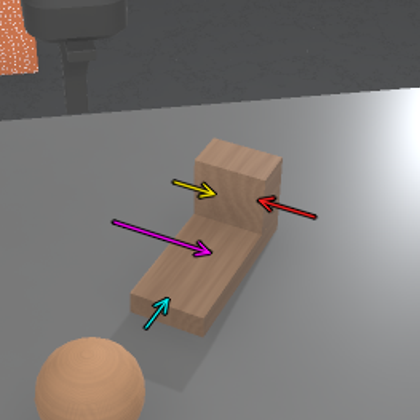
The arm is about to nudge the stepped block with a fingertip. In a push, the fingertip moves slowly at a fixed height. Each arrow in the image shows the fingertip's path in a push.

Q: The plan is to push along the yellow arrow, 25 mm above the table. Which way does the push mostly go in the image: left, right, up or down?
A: right

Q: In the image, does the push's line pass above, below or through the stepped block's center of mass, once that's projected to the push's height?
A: Above it

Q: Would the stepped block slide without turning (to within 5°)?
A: No
